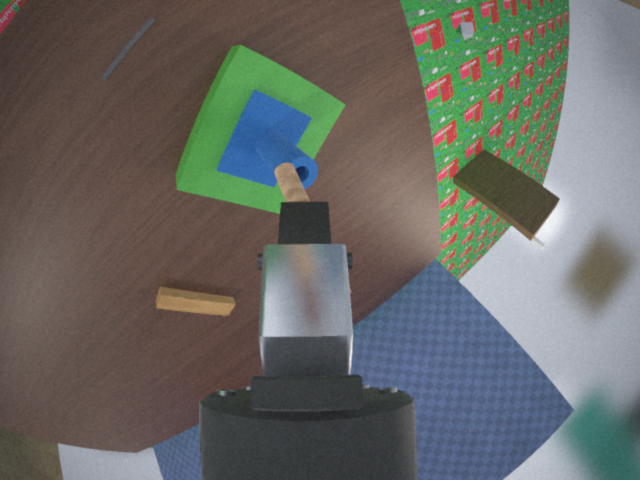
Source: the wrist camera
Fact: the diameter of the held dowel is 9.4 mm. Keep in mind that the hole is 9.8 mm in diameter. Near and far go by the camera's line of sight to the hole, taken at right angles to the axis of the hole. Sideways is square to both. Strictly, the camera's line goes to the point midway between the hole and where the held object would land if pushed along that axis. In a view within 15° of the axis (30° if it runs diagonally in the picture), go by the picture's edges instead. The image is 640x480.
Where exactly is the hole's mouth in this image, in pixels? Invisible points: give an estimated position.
[301, 174]

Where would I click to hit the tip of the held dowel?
[284, 170]

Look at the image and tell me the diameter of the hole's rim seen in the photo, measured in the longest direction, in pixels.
18

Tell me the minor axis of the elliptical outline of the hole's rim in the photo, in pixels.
14

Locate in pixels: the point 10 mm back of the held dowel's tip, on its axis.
[290, 185]

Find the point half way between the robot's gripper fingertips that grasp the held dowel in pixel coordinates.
[304, 220]

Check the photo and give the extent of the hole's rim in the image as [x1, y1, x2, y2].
[292, 166, 309, 182]

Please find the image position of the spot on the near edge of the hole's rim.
[296, 169]

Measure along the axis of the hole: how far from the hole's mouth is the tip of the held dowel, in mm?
11.2 mm

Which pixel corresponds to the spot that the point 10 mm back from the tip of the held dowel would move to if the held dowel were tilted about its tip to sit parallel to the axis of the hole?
[293, 179]

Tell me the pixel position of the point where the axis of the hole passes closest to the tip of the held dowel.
[310, 183]

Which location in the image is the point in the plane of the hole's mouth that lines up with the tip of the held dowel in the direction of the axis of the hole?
[275, 161]

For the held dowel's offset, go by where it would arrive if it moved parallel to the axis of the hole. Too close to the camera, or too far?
Too close.

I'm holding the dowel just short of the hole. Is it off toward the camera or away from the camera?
It's off toward the camera.

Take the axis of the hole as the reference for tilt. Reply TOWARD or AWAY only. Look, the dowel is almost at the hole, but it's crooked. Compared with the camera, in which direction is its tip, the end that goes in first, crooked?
TOWARD

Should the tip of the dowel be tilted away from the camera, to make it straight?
Yes

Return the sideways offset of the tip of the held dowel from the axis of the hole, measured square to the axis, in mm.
17.6
